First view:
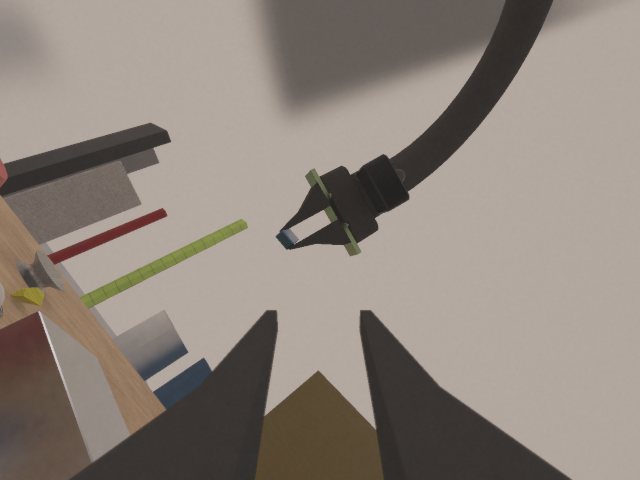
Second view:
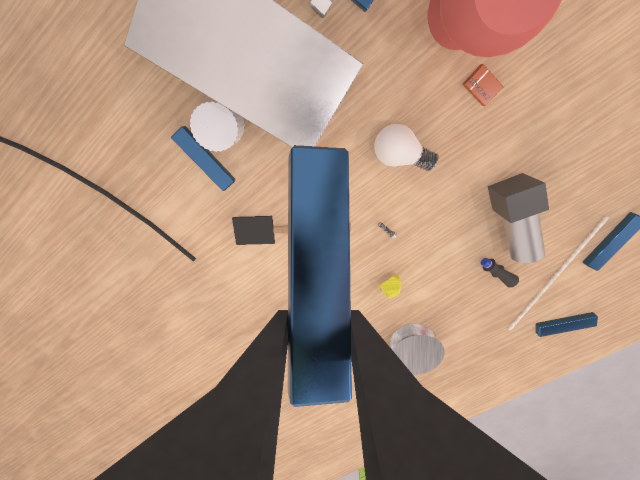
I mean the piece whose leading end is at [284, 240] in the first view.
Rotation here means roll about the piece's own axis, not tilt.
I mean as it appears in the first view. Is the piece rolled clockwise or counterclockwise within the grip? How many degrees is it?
counterclockwise, 11°

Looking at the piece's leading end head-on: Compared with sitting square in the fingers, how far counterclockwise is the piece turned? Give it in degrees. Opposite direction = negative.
11

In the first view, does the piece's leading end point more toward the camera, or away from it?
toward

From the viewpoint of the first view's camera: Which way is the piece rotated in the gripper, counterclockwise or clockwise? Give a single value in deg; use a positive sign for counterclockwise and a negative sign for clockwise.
11
